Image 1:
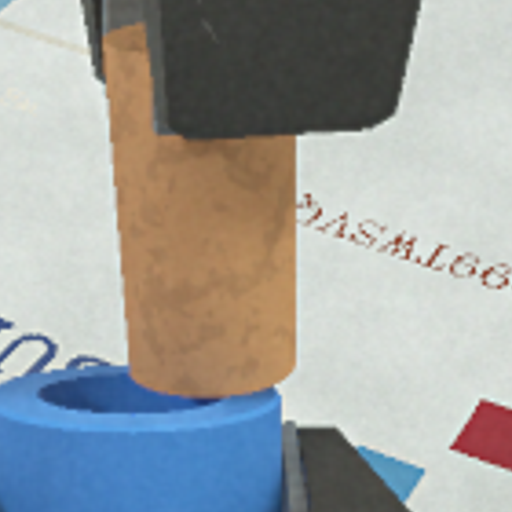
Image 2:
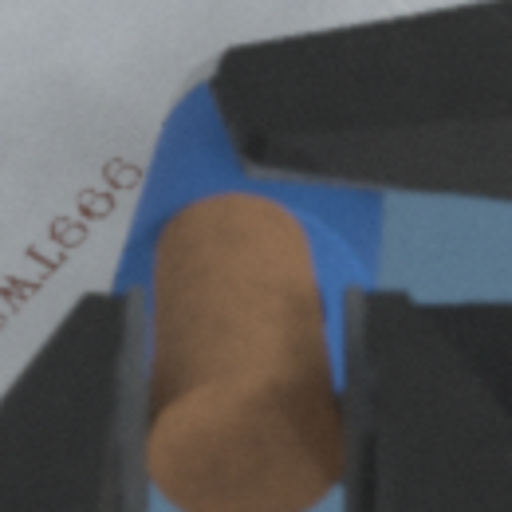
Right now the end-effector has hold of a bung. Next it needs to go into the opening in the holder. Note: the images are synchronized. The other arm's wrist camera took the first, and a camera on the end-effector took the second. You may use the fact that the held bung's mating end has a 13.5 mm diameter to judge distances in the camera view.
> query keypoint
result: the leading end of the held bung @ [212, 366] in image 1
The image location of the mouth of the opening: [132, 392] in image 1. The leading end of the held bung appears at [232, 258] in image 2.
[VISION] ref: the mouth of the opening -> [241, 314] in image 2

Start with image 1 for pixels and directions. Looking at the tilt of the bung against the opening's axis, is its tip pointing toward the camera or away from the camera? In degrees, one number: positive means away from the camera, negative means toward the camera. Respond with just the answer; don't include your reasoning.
9.0
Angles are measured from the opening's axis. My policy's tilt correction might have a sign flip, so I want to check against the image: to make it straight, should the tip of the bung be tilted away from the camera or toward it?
The tip should be tilted toward the camera.
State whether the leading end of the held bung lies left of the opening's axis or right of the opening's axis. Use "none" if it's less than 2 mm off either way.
right
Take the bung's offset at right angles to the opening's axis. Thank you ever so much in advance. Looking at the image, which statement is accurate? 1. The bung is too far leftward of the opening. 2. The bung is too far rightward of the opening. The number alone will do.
2
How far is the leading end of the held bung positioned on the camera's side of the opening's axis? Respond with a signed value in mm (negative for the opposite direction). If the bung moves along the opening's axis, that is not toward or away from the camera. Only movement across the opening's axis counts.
-2.1
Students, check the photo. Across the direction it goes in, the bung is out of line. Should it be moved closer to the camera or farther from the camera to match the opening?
Closer
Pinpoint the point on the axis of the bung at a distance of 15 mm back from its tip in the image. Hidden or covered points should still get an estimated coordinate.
[205, 178]
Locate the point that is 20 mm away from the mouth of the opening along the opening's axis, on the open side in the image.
[131, 130]
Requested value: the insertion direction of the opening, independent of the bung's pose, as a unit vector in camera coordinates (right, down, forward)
[0.01, 1.00, -0.09]
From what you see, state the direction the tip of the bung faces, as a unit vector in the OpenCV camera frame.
[0.05, 1.00, 0.07]
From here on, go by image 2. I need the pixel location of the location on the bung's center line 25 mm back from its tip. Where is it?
[246, 446]
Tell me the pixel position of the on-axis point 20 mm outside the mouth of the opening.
[214, 447]
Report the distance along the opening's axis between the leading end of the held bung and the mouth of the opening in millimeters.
1.5 mm
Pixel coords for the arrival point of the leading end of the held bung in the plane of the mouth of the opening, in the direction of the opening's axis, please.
[234, 249]
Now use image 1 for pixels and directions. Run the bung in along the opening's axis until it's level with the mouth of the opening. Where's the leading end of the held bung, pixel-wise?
[212, 386]
